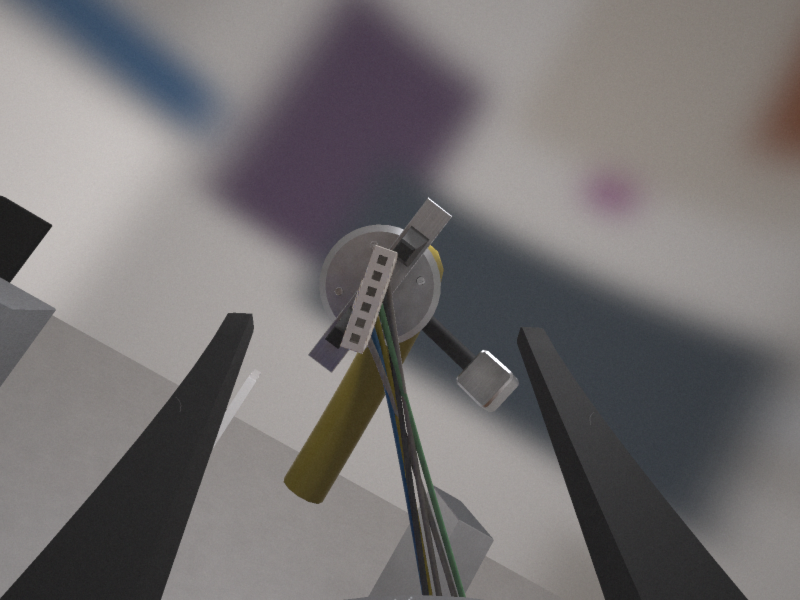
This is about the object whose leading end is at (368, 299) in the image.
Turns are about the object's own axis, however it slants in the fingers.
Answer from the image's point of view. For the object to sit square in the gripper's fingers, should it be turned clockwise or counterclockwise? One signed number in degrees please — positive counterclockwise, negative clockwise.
-18
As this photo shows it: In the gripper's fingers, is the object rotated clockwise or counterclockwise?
Counterclockwise
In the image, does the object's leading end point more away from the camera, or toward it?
Toward
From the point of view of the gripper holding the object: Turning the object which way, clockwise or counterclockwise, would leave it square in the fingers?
Counterclockwise
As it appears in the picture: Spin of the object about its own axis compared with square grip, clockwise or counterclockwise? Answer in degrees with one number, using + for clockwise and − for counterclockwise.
-18
